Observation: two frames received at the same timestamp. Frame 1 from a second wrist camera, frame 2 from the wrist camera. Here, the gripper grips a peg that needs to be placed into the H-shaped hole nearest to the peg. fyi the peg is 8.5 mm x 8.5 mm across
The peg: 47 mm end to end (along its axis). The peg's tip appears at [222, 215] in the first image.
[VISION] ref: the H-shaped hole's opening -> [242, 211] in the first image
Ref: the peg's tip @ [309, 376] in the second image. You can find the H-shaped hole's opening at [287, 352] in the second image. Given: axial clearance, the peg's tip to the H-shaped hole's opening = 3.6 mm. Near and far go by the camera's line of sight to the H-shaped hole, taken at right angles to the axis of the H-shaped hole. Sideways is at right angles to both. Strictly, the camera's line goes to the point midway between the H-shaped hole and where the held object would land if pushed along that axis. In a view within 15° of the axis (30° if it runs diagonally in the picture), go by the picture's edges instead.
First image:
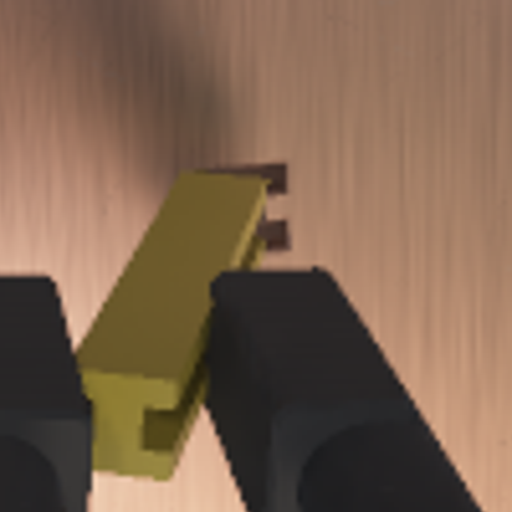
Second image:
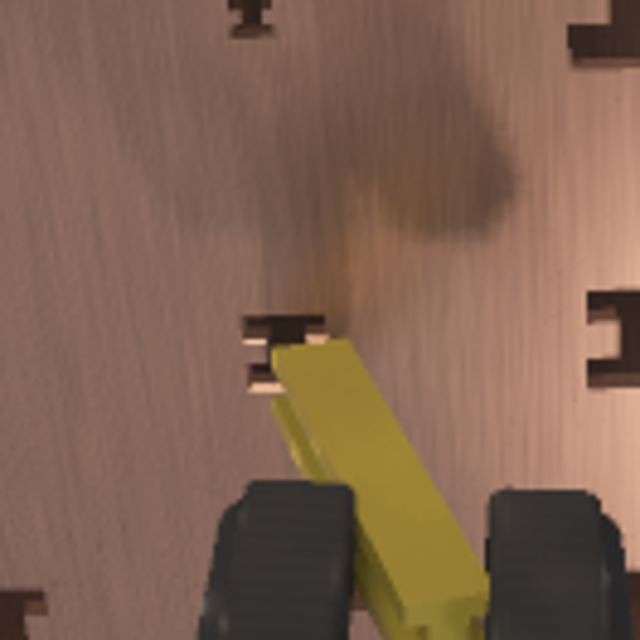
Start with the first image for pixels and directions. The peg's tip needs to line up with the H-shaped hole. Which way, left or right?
Right
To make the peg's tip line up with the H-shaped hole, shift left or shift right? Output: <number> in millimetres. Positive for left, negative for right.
-2.0
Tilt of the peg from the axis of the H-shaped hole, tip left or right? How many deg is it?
17° right
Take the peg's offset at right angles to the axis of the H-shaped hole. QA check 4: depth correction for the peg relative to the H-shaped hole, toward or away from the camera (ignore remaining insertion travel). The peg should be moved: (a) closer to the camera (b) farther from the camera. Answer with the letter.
b
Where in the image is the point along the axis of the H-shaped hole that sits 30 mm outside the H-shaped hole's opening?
[308, 327]
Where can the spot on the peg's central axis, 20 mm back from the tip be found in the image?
[184, 292]
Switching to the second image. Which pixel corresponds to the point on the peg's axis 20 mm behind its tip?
[362, 474]
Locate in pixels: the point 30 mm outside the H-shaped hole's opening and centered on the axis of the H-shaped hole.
[260, 511]
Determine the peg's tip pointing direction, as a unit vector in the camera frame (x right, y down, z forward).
[-0.21, -0.44, 0.87]
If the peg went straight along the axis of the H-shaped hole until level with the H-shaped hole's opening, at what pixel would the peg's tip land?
[312, 359]
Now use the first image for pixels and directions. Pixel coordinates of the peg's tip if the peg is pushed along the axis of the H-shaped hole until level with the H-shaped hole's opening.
[215, 203]
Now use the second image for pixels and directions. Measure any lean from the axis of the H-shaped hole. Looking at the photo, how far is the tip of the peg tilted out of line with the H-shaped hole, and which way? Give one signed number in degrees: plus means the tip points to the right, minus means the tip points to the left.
-19°
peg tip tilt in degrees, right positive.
-19
